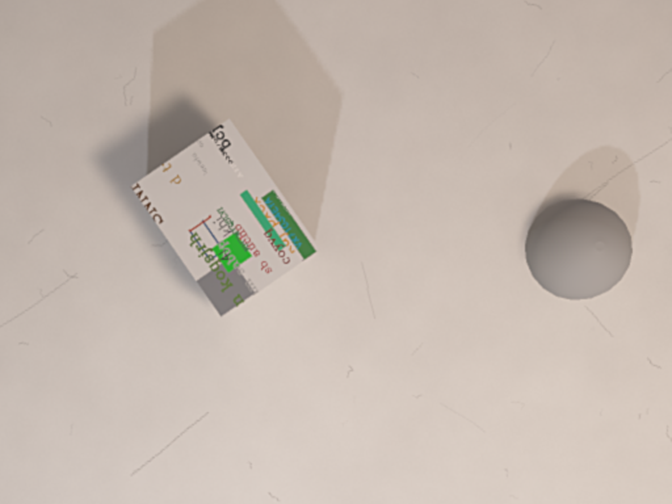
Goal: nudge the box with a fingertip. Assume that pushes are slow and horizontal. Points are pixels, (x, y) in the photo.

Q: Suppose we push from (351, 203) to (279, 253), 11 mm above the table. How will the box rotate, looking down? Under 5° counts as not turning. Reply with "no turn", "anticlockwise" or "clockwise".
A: clockwise
